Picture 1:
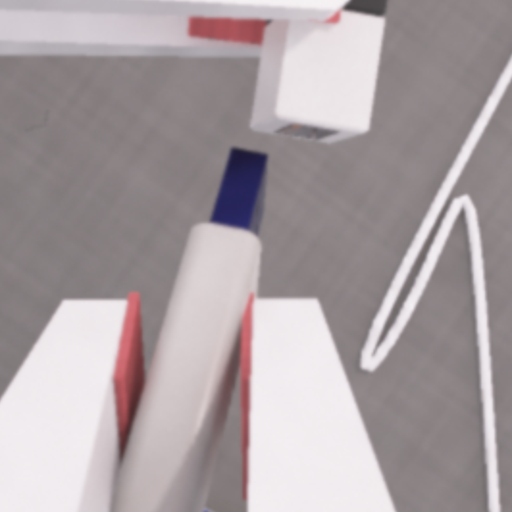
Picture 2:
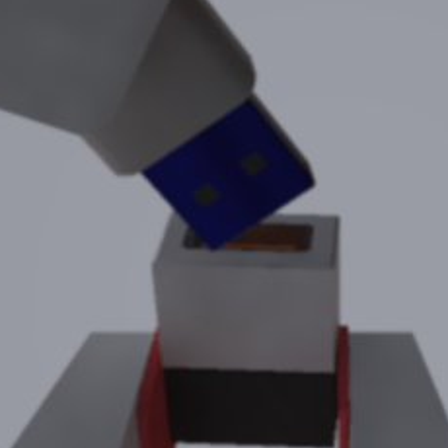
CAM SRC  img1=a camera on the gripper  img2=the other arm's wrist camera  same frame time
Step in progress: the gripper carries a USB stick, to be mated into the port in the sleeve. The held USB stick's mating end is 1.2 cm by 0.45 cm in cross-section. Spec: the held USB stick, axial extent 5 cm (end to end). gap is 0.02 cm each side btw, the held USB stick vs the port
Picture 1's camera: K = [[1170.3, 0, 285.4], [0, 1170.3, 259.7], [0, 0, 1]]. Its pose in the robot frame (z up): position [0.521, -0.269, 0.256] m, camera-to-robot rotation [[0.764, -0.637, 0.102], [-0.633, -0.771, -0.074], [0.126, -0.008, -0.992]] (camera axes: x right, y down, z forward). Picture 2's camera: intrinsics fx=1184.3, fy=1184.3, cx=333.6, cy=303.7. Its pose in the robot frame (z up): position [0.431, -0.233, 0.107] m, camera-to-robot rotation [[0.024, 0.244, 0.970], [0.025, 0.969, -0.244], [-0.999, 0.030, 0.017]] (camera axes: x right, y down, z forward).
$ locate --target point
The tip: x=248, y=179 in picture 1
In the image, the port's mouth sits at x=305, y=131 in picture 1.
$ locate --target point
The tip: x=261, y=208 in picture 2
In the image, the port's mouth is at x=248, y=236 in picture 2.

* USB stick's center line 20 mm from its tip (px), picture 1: x=209, y=321
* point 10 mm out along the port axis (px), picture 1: x=293, y=214
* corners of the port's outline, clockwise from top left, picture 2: x=192, y=223, x=311, y=226, x=307, y=250, x=184, y=247
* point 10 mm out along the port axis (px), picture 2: x=244, y=148
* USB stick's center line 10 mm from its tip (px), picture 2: x=199, y=134
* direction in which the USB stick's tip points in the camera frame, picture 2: [0.53, 0.62, 0.58]
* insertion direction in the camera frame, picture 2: [0.00, 0.83, 0.56]
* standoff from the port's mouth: 6.5 mm
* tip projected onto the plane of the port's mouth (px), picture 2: x=264, y=266
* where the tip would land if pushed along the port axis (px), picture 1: x=256, y=125
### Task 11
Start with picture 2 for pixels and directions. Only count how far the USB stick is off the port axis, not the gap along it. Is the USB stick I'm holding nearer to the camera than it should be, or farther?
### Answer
It's nearer than it should be.
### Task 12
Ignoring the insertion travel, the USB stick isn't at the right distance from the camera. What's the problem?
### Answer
It's too close to the camera.
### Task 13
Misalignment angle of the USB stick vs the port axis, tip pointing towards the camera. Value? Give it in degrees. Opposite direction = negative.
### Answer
-7
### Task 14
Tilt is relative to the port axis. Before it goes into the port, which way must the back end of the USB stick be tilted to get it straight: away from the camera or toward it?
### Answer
The back end must be tilted 7° away from the camera.
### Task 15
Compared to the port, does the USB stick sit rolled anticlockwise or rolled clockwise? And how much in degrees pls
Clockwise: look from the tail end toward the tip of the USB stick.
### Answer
13 degrees anticlockwise
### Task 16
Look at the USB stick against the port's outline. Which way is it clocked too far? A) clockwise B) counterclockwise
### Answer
B
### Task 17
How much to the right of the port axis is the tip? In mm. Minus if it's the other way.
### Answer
1.4
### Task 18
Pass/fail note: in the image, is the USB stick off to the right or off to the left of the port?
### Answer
Off to the right
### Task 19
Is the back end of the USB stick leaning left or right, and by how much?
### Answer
Left, 32°
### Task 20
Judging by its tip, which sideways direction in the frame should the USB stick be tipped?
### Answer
Left
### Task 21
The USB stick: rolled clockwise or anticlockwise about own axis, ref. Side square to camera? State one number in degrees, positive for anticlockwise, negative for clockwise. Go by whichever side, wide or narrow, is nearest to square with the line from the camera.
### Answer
-14
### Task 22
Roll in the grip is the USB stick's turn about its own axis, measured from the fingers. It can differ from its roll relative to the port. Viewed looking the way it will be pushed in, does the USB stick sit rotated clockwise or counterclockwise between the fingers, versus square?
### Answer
clockwise
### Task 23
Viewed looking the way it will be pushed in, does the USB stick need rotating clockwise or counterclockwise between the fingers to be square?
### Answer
counterclockwise
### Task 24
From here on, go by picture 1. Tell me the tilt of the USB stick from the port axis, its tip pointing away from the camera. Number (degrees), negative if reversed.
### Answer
32
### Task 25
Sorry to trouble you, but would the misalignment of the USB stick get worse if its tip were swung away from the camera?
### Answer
Yes
